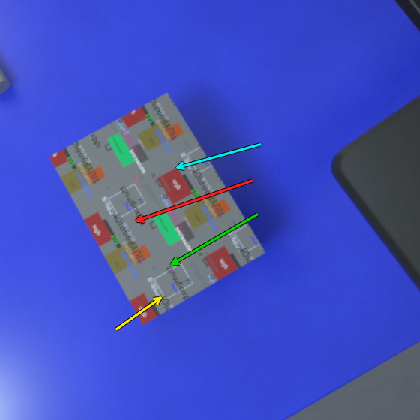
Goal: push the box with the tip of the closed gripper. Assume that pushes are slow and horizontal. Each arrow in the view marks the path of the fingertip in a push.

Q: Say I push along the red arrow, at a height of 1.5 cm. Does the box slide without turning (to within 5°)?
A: Yes.

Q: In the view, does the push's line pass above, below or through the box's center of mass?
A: Through it

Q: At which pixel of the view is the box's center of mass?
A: [155, 211]
